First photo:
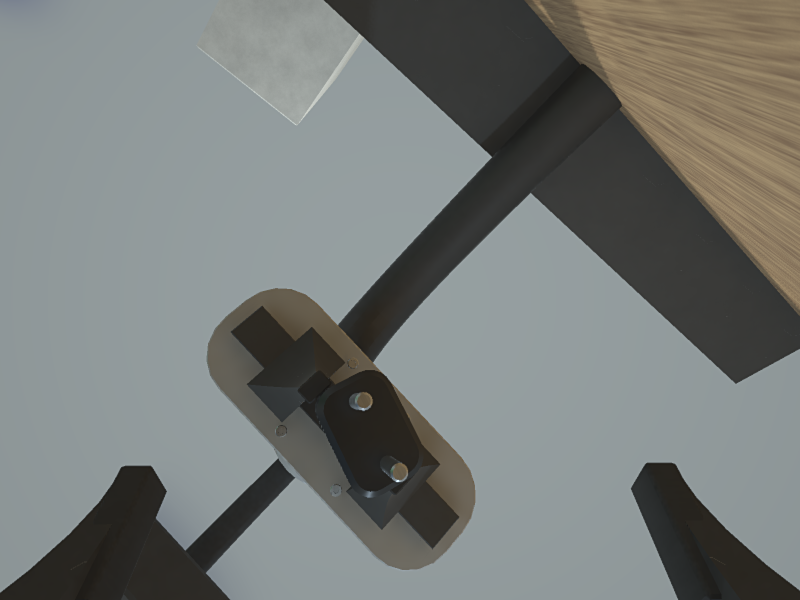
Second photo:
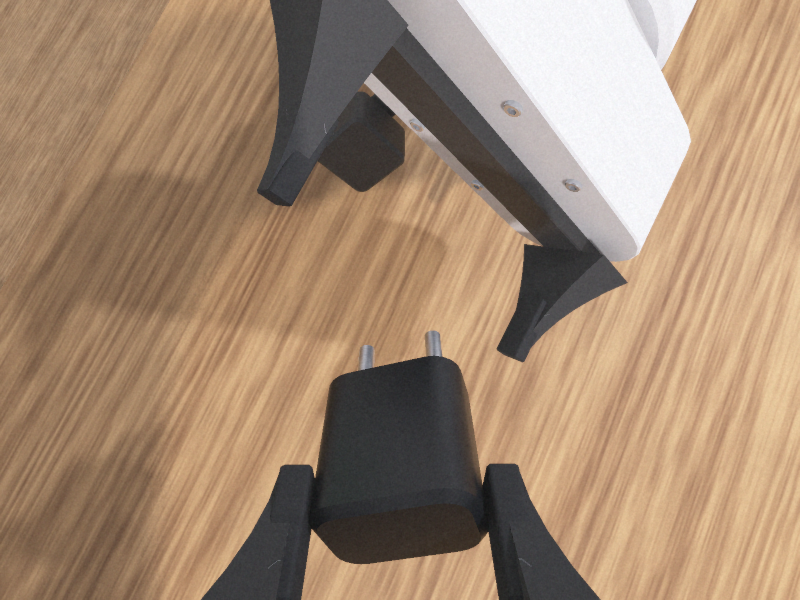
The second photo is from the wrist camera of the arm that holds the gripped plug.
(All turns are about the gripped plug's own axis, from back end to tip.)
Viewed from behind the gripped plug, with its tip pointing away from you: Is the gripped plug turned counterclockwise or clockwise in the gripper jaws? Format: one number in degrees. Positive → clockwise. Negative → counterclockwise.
-16

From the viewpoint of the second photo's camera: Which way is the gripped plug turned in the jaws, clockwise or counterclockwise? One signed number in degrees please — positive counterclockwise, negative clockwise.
+16

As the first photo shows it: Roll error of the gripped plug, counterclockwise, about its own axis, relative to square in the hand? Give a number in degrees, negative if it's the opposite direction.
-16

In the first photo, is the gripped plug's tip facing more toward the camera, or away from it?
Toward

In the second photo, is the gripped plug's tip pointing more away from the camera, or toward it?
Away

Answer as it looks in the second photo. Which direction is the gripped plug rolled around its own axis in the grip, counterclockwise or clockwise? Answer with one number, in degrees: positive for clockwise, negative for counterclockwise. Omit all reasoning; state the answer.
-16
